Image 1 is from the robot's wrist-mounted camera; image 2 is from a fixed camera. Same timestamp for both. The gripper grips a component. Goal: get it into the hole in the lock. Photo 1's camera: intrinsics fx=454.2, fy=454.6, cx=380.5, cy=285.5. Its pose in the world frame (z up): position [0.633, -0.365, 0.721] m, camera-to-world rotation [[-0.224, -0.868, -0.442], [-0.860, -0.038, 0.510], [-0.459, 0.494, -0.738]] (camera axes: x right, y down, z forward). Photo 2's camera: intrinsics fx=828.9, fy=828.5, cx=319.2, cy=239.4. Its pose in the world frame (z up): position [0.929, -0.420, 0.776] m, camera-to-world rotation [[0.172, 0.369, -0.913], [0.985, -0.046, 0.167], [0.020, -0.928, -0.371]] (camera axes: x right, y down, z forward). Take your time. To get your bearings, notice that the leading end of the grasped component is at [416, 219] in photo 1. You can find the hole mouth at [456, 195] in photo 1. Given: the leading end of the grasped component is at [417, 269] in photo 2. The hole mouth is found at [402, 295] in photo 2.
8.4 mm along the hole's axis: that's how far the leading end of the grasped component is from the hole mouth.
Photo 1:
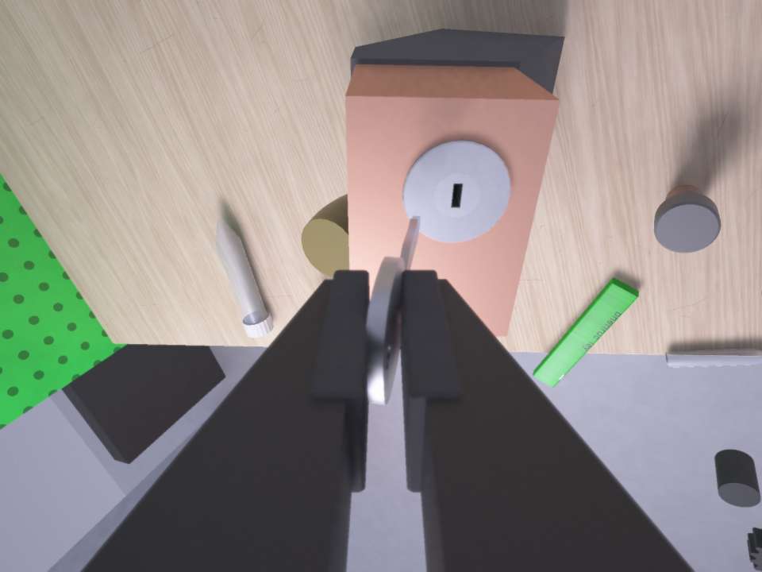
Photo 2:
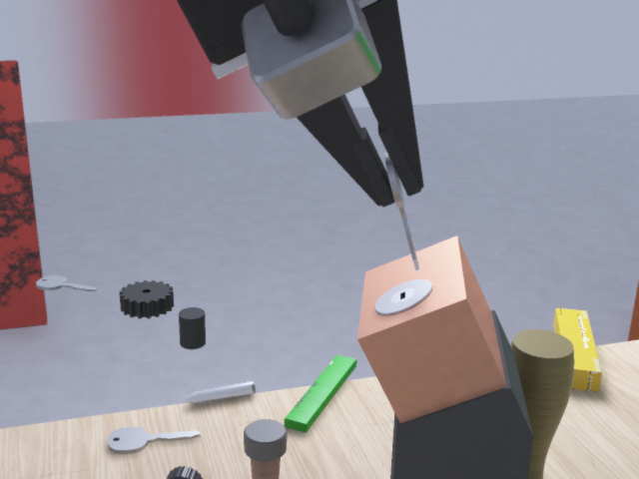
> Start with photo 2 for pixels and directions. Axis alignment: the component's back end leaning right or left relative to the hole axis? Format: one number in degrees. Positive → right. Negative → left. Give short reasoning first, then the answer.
Leading end at [417, 269]
50 mm back along its center line: [391, 167]
If it were straight, that would be at [372, 173]
The difference has a component of 19.7 px right
At about 2.29 px/mm, that's 19.7 / 2.29 = 8.6 mm
Its back end leans asin(8.6 / 50) = 10° that way, so its leading end points left
So: +10
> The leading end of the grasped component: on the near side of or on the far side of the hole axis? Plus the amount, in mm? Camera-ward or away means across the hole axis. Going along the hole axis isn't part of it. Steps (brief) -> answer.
Photo 2: leading end at [417, 269], hole at [402, 295]
Photo 1: leading end at [416, 219], hole at [456, 195]
Let g be the gap along the axis, d the offset away from photo 2's camera, and s the offset to the right in photo 2
s ≈ 11.3 mm
In photo 2 it looks 8.0 mm out along the axis: 0.92 g + 0.39 d - 0.01 s = 8.0
In photo 1 it looks 2.2 mm out along the axis: 0.42 g + 0.89 d - 0.2 s = 2.2
Solving: g = 8.4 mm, d = 1.1 mm
So: far side, 1.1 mm
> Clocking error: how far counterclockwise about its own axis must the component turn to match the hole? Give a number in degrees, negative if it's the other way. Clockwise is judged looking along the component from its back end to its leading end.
-1
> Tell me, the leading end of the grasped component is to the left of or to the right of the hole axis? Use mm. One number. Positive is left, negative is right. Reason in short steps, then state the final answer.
Leading end at [417, 269], hole at [402, 295]
Gap along the axis ≈ 8.4 mm
Pushed straight in, it lands at [424, 284]
Its miss has a component of 24.6 px right
Scale that way ≈ 2.18 px/mm
Offset = 24.6 / 2.18 = 11.3 mm
So: -11.3
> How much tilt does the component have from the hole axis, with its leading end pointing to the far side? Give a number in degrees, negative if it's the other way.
+1
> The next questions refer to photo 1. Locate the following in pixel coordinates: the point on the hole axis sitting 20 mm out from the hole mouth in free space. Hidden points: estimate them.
[468, 230]
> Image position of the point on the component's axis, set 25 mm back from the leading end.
[402, 271]
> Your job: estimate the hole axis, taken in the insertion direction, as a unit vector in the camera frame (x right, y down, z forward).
[0.01, -0.56, 0.83]
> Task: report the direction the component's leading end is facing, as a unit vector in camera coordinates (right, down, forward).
[0.18, -0.56, 0.81]
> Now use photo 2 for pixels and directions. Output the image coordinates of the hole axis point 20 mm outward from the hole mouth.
[385, 259]
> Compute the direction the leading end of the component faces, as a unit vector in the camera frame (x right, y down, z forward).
[0.27, 0.91, 0.32]
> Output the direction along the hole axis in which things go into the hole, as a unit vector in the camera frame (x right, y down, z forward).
[0.43, 0.85, 0.29]
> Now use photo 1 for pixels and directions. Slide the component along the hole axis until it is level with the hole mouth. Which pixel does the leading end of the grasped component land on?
[414, 205]
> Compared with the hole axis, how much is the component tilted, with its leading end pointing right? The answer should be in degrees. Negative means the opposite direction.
+10
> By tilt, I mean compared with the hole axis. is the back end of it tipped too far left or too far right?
left
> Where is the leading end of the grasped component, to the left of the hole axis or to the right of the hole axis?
left
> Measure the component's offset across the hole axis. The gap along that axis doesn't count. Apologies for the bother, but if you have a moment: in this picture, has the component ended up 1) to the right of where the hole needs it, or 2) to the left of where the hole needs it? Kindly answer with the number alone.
2
